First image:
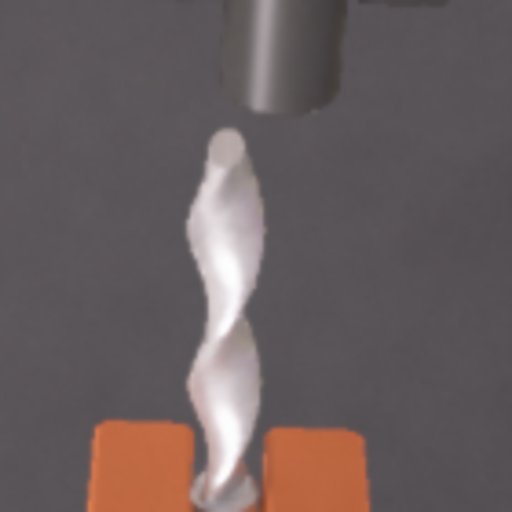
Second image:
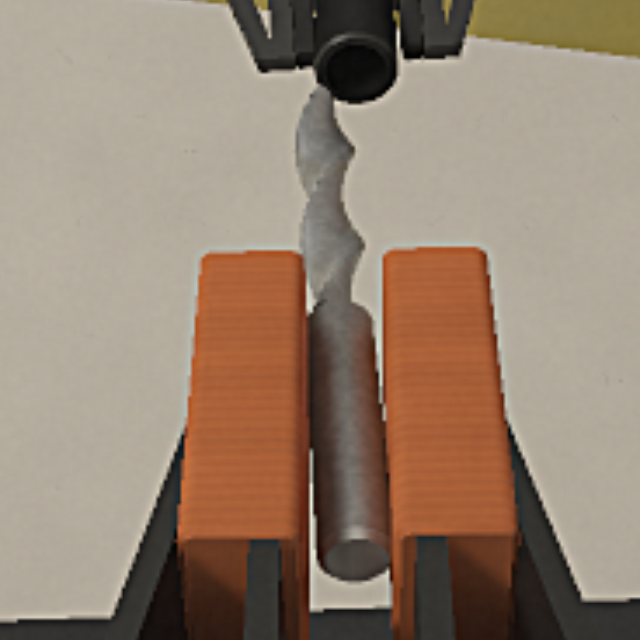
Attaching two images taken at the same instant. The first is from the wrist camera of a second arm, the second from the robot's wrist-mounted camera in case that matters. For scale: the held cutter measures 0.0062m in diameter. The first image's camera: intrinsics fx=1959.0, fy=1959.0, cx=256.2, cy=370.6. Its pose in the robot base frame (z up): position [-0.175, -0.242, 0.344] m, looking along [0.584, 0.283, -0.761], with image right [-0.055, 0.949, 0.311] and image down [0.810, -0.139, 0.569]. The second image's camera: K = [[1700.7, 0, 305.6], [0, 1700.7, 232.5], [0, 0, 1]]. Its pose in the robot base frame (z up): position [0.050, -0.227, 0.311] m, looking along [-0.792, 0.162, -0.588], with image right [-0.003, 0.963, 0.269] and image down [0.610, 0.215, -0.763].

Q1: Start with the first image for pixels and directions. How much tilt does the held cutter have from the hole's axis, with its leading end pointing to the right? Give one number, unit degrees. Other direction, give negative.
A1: -2.5
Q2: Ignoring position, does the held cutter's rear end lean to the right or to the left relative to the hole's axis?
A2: right
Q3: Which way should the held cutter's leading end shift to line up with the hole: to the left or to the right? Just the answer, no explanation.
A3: right
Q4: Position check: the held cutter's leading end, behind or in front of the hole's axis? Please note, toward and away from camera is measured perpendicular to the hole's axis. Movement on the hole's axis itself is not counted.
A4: behind
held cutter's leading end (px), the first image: (226, 148)
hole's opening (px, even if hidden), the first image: (279, 88)
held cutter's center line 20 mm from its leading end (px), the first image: (224, 355)
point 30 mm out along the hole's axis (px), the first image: (255, 399)
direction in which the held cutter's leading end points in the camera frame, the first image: [0.02, -0.81, -0.59]
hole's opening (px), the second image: (356, 71)
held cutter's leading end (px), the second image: (322, 110)
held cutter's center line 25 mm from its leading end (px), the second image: (333, 258)
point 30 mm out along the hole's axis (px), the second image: (361, 246)
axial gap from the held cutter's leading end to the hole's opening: 6.0 mm
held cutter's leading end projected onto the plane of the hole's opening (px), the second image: (322, 78)
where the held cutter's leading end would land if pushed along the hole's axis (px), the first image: (230, 80)
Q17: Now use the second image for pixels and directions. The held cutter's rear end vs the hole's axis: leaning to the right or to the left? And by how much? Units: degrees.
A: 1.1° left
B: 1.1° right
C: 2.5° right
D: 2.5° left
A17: C
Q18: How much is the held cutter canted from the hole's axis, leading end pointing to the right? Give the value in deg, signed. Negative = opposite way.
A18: -2.5
